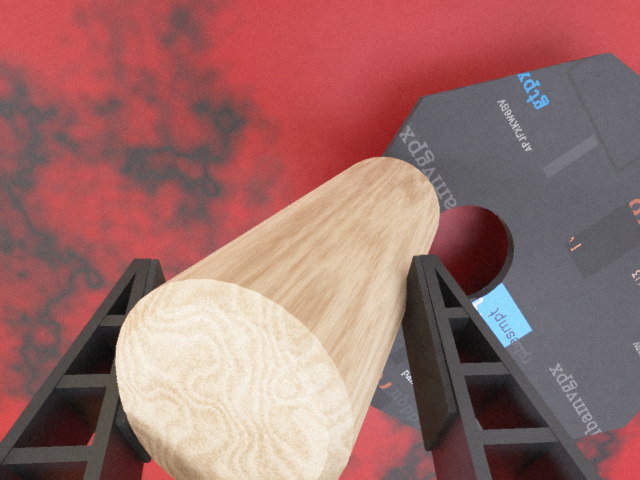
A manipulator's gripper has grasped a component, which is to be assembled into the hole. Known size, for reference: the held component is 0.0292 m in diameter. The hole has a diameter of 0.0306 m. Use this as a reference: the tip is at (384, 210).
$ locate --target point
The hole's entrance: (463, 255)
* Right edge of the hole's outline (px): (513, 254)
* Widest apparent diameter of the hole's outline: 105 px
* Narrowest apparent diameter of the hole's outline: 93 px
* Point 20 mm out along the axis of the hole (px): (490, 281)
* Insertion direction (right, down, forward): [-0.07, -0.30, 0.95]
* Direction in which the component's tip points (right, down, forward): [0.32, -0.30, 0.90]
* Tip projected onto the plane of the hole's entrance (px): (379, 203)
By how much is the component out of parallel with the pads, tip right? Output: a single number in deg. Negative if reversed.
23
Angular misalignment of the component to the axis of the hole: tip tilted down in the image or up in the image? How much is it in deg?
Up, 1°
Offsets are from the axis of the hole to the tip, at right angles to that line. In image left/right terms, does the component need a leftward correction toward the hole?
No
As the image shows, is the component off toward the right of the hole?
No
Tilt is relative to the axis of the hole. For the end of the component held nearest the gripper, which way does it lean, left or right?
left
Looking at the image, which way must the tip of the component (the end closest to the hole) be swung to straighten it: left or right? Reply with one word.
left
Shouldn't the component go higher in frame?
No
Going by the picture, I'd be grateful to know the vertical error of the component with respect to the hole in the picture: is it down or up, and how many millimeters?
Up, 16.2 mm
